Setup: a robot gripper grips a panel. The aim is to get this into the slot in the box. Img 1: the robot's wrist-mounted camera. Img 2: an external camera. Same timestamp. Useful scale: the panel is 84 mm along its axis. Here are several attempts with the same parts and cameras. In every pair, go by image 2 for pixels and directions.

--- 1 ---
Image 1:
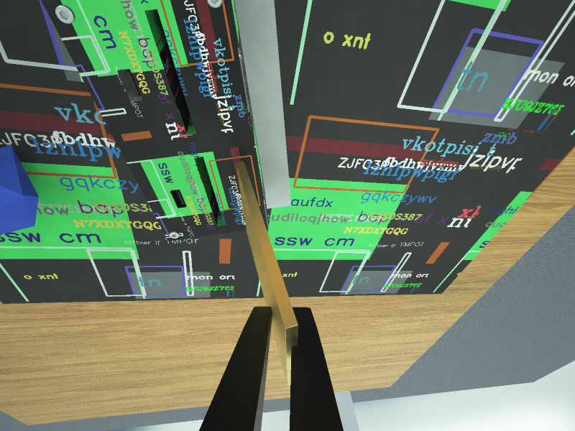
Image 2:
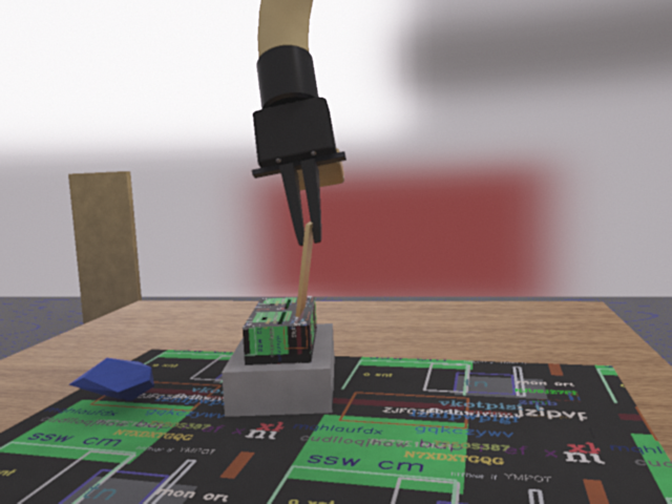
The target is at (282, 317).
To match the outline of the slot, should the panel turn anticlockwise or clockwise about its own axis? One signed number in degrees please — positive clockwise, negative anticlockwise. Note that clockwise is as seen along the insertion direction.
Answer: -3
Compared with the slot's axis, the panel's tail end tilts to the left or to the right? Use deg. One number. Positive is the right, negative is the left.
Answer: 9
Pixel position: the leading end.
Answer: (300, 311)
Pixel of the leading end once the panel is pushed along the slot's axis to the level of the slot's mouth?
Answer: (301, 317)

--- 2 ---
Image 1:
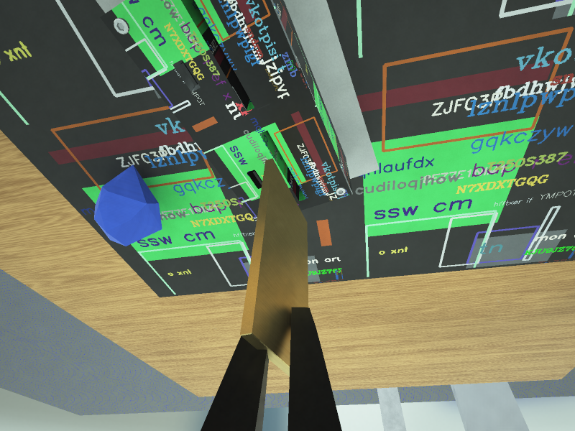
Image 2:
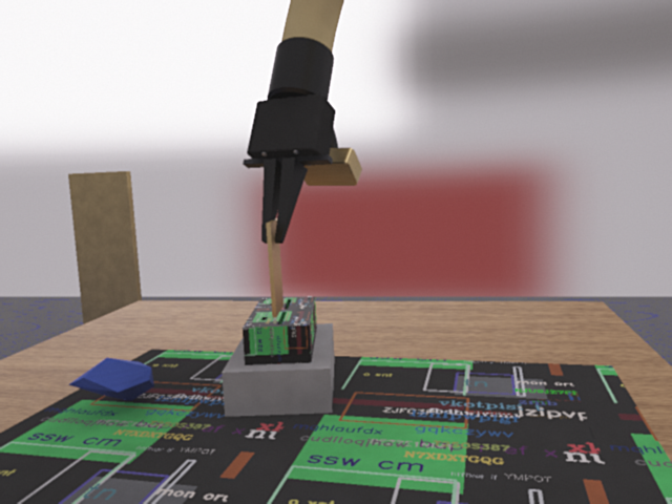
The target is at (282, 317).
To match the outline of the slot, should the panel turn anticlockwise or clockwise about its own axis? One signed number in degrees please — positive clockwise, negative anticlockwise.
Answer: -2
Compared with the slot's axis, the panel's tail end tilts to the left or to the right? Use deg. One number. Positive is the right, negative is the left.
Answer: 0
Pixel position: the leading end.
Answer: (278, 311)
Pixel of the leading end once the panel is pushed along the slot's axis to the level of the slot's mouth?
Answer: (278, 320)

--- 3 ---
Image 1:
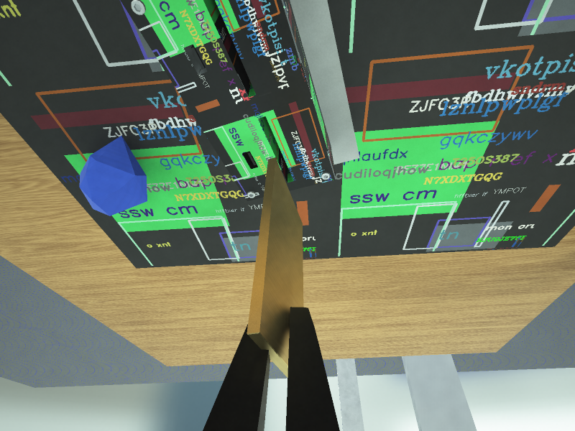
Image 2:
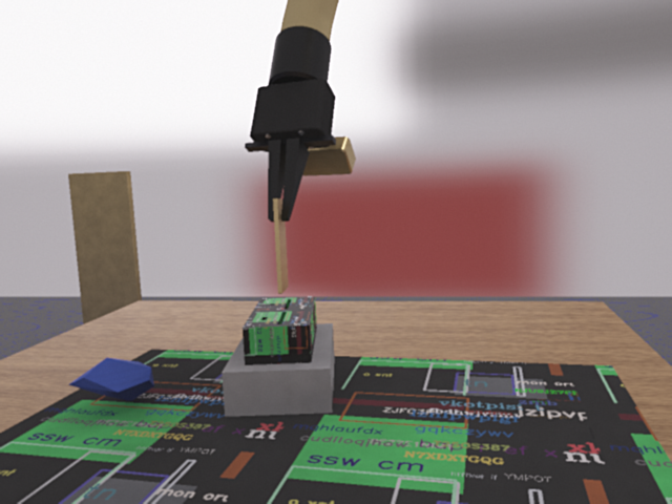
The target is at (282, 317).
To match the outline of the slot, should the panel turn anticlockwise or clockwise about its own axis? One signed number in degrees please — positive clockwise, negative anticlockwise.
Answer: -1
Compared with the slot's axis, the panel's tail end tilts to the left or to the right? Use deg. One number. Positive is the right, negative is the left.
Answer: 0
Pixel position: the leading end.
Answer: (283, 290)
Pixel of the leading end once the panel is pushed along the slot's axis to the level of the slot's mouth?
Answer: (285, 319)

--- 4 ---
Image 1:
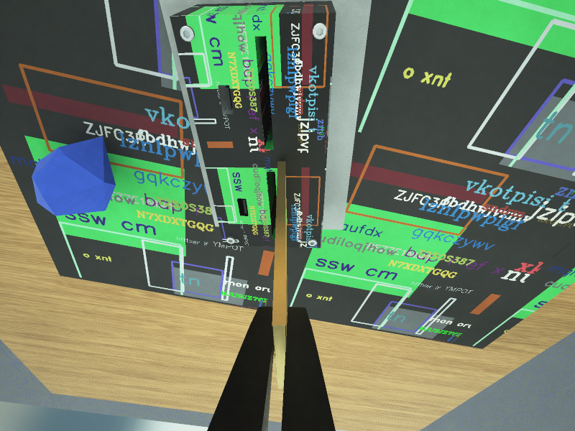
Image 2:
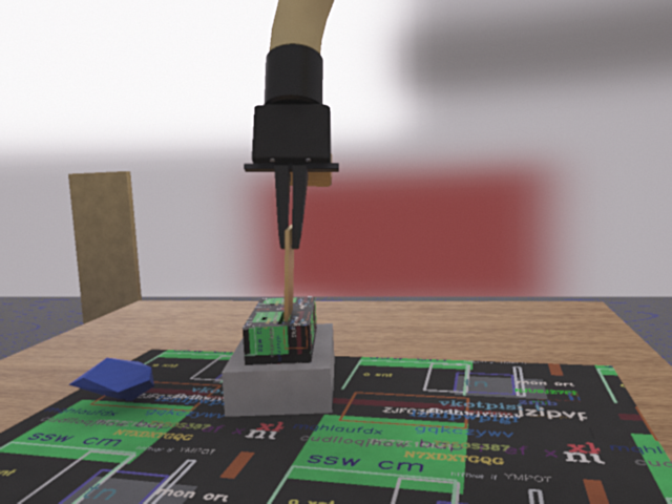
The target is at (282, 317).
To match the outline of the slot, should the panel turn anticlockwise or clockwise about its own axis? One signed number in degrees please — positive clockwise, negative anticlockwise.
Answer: -1
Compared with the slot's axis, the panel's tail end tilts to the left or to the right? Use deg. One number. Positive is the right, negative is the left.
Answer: 4
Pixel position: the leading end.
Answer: (288, 315)
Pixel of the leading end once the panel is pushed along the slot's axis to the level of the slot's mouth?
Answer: (288, 315)

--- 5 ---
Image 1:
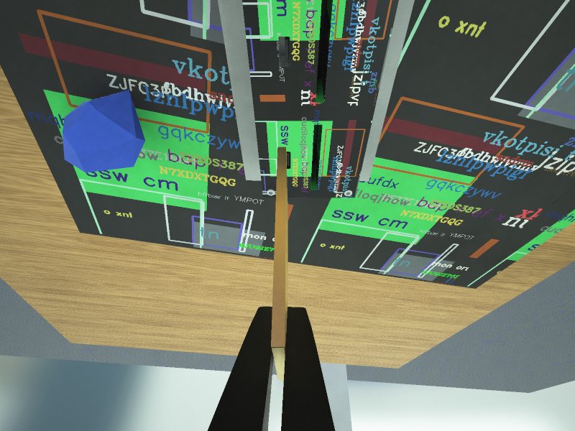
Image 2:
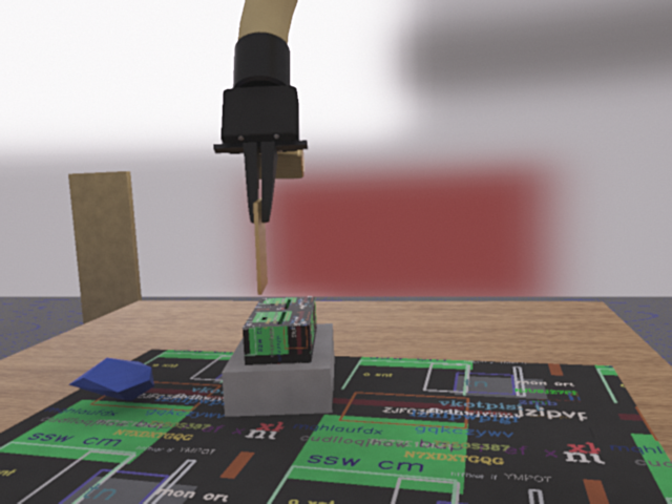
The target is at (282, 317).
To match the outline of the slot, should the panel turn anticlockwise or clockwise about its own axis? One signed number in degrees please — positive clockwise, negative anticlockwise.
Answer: 0
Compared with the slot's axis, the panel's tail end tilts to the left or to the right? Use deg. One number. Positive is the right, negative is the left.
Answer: 1
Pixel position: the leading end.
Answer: (262, 289)
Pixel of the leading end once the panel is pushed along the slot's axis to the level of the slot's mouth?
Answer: (264, 316)
